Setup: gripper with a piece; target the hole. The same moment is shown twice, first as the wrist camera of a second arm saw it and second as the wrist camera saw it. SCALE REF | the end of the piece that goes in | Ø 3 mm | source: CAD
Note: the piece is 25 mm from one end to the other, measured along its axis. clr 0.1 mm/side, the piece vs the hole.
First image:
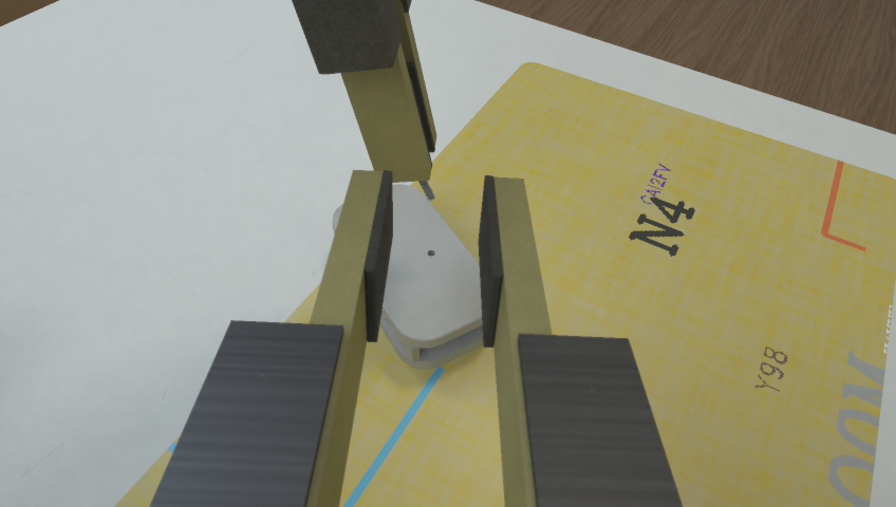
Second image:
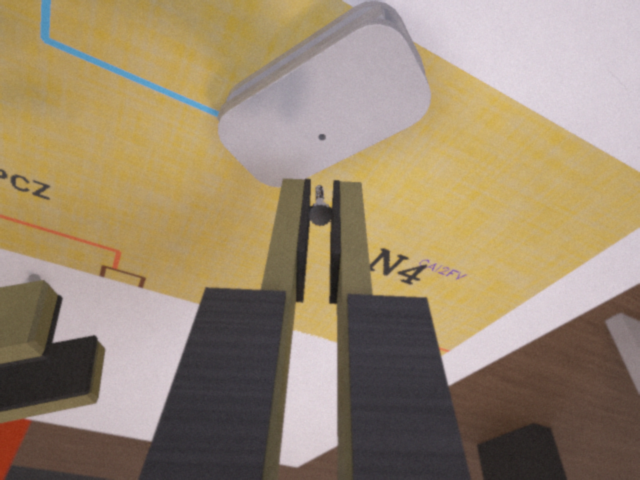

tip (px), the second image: [319, 188]
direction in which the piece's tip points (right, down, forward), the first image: [0.36, 0.66, 0.66]

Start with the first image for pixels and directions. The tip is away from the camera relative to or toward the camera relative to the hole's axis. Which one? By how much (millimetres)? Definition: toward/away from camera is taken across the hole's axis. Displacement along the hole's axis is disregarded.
0.0 mm

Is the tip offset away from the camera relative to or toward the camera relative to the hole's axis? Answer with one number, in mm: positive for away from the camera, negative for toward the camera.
0.0
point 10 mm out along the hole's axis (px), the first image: [431, 236]
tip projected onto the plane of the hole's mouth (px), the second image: [322, 137]

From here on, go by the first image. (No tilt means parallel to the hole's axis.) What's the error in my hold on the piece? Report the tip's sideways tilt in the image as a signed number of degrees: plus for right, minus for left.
22°

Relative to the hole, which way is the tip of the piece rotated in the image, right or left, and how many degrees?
Right, 22 degrees

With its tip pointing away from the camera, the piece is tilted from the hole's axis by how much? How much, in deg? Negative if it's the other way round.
-5
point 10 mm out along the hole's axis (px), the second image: [321, 152]
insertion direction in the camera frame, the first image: [-0.02, 0.65, 0.76]
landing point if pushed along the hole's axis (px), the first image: [431, 253]
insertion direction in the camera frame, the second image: [0.02, -0.74, 0.68]
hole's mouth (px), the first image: [431, 253]
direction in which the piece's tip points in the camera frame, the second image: [-0.03, -0.42, 0.90]
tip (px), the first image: [431, 198]
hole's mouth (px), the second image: [322, 137]
